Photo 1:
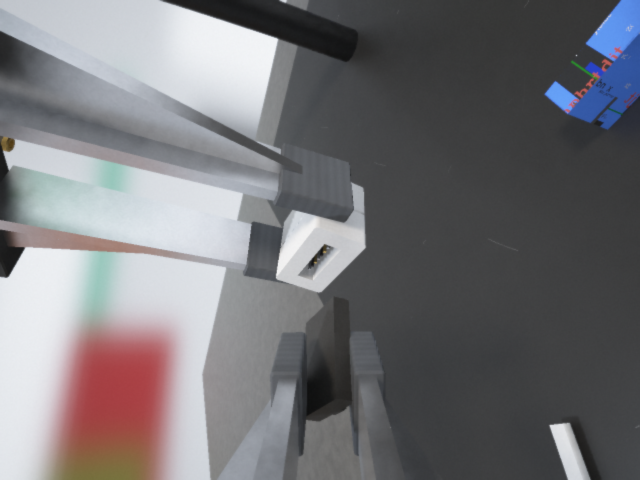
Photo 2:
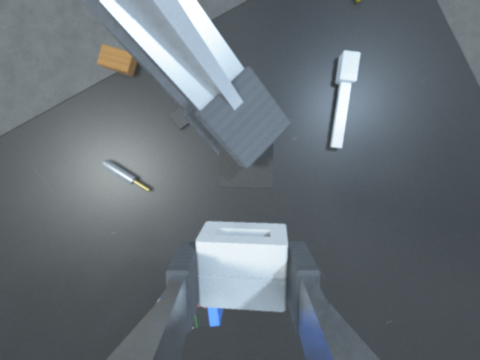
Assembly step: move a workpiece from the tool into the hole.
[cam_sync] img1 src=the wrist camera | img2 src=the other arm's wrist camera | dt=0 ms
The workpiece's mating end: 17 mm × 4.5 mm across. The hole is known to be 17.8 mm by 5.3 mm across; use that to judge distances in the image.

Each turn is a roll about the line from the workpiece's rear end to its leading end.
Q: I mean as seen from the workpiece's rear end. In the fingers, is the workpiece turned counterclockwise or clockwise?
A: Clockwise

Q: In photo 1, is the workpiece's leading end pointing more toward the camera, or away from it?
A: Away

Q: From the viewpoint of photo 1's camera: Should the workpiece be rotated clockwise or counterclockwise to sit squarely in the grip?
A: Counterclockwise

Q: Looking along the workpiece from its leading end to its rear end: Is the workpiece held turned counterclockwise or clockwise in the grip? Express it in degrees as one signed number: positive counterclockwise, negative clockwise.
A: 27.2

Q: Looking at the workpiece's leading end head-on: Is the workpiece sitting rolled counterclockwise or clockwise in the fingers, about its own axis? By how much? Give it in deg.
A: Counterclockwise, 27.2°
